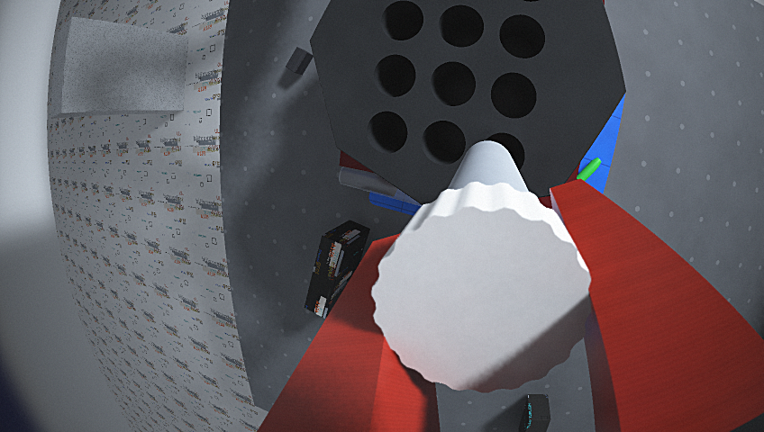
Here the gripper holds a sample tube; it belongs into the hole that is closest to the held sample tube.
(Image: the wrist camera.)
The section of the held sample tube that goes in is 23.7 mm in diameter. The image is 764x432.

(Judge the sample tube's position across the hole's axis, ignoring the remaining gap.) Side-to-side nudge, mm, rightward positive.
7 mm
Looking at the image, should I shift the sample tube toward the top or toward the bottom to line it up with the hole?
Shift it toward the top of the image.
